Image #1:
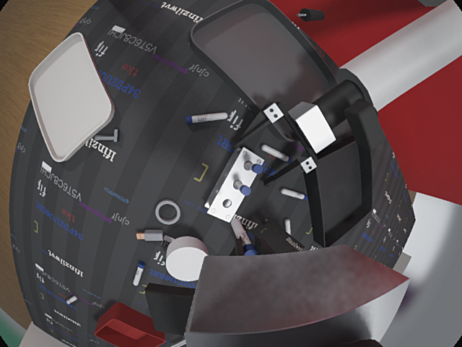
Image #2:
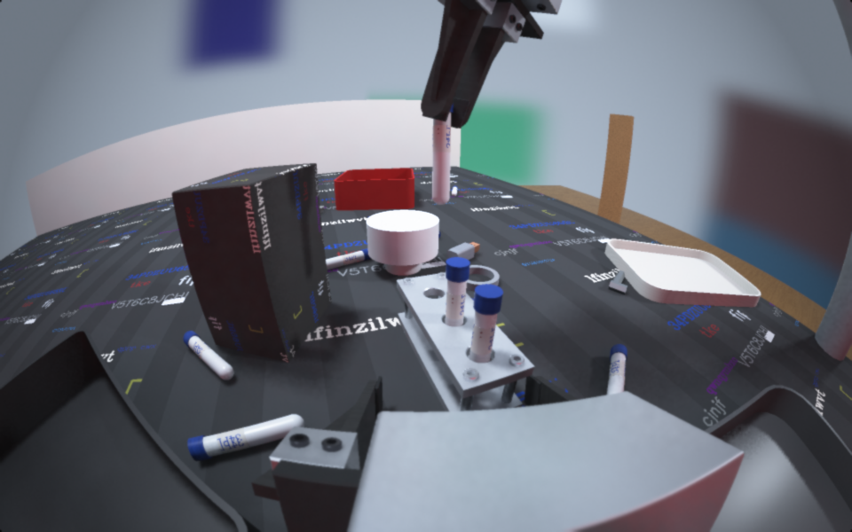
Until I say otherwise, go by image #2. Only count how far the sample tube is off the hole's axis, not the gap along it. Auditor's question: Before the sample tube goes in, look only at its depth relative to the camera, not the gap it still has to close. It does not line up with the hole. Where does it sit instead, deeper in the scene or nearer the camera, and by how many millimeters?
Deeper in the scene, 4.7 mm
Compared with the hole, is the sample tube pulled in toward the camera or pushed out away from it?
Pushed out
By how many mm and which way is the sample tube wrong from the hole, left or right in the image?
2.1 mm right
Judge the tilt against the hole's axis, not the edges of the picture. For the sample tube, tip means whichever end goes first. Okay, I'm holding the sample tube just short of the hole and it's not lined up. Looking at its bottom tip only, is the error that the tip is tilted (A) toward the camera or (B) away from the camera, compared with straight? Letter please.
A
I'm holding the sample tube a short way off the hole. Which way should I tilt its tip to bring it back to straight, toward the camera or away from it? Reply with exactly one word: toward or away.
away
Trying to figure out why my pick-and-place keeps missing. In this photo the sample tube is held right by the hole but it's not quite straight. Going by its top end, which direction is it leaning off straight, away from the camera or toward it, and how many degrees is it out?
Away from the camera, 6°
